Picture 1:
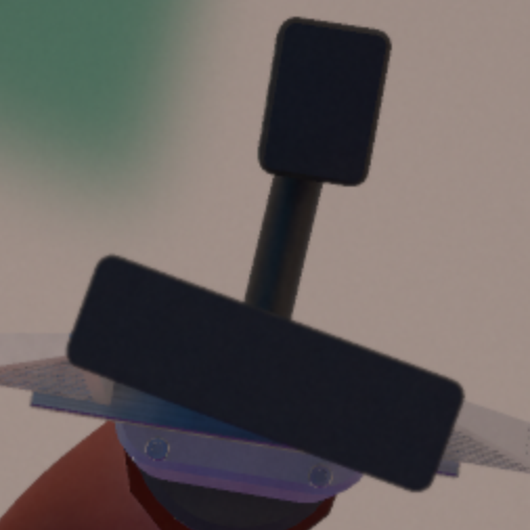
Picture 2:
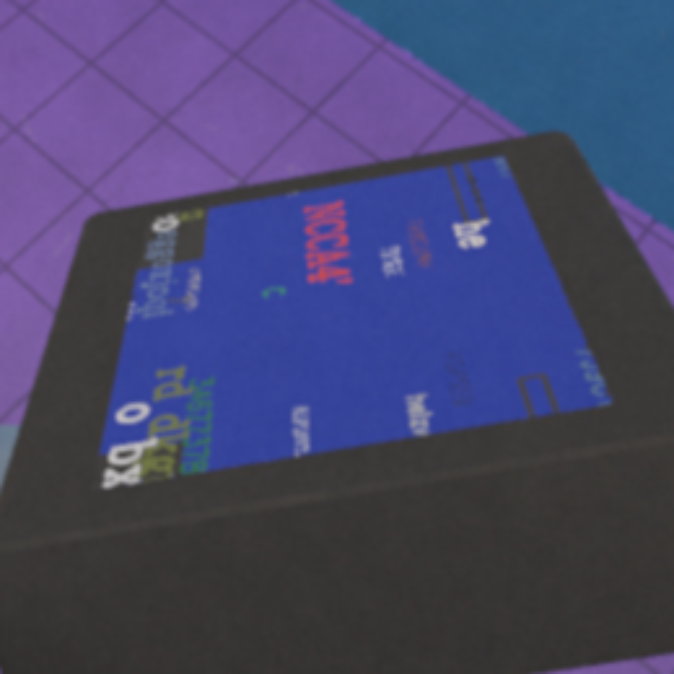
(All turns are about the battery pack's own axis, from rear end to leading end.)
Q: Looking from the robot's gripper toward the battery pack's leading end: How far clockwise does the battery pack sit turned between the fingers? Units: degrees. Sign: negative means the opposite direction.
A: -11
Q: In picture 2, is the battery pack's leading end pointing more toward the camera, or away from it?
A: Away
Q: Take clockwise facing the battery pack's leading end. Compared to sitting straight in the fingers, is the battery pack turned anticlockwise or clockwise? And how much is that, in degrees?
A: 11° clockwise
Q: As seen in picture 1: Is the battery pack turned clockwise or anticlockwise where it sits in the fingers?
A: Clockwise
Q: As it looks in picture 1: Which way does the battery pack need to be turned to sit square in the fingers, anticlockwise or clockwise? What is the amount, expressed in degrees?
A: 11° anticlockwise
